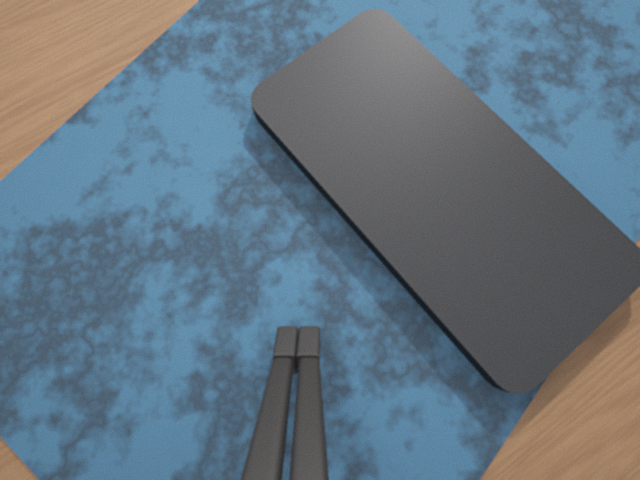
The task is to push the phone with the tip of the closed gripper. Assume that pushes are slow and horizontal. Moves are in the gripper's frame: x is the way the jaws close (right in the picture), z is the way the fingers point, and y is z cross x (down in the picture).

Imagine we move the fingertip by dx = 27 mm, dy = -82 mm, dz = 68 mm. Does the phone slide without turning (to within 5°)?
No
